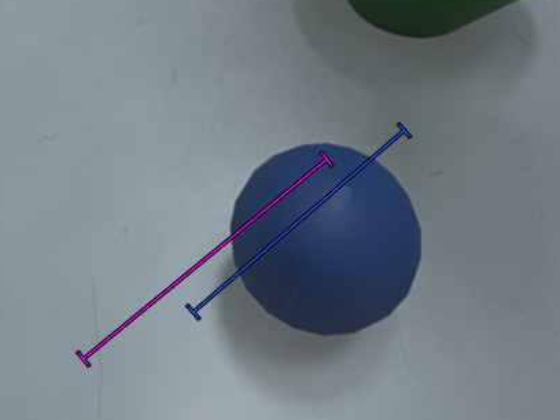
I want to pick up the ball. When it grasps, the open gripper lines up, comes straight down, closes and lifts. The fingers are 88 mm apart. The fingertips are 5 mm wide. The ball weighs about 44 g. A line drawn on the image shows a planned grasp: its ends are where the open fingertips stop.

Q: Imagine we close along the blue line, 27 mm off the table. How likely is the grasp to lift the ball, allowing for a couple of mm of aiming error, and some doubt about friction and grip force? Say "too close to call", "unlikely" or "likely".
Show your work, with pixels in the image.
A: Open fingertips: (193, 312) and (404, 130)
Way in: clear.
The fingers overlap it by 24 mm from their tips.
Width at the pads: 50 mm
Once gripped, the pads press on it about 20° from head-on.
Weight: about 44 g
Center of mass: (321, 235), 7 mm horizontally from the middle of where it's gripped
The pads can hold that.
Answer: likely
